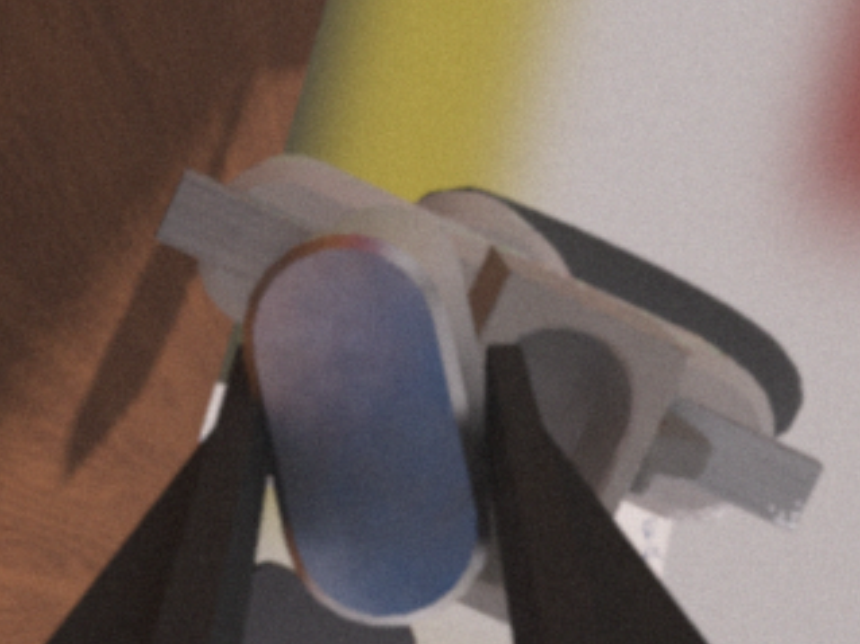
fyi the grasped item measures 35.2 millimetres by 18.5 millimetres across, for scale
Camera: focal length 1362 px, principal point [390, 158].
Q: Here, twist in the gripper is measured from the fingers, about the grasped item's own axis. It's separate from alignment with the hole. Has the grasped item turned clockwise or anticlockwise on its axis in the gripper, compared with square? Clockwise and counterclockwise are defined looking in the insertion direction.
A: anticlockwise
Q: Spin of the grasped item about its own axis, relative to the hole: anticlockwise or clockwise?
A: anticlockwise
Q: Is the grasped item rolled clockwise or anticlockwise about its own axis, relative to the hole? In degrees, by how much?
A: anticlockwise, 37°
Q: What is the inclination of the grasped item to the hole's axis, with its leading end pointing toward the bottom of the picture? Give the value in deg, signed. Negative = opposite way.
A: +2
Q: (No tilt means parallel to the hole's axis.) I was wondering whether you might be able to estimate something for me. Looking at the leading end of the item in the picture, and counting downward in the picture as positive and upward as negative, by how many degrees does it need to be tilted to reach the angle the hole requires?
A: -2°
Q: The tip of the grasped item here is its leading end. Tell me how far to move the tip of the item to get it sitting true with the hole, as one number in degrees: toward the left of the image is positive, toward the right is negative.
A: 5°
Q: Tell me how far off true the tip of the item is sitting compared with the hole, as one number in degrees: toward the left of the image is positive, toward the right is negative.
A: -5°
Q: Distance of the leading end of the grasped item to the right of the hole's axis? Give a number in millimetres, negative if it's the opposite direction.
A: -18
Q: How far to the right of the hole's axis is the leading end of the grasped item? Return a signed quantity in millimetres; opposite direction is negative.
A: -18
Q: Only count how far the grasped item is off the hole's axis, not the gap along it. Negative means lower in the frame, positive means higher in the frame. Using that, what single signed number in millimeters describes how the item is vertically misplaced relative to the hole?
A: +18 mm
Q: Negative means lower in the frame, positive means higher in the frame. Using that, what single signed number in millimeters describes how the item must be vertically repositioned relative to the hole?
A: -18 mm
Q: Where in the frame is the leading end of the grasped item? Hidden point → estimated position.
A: [401, 344]
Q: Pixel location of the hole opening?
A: [531, 459]
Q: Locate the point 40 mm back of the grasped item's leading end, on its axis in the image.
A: [373, 411]
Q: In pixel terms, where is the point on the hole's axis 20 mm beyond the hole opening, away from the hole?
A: [550, 504]
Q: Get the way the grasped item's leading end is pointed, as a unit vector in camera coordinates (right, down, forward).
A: [0.07, -0.02, 1.00]
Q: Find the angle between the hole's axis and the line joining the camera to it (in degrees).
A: 17°
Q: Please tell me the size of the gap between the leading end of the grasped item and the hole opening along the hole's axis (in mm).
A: 12 mm
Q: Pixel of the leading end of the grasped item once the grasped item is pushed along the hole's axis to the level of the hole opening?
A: [399, 327]
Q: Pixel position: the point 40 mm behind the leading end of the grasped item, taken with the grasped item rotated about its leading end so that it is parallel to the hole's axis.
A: [408, 424]
